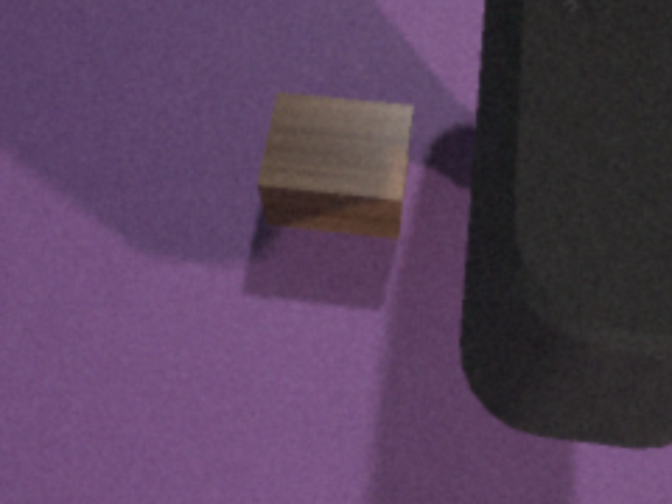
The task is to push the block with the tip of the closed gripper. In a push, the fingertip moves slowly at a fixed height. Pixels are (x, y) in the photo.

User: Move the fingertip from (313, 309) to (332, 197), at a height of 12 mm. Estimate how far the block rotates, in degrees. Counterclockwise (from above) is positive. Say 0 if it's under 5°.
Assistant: 0
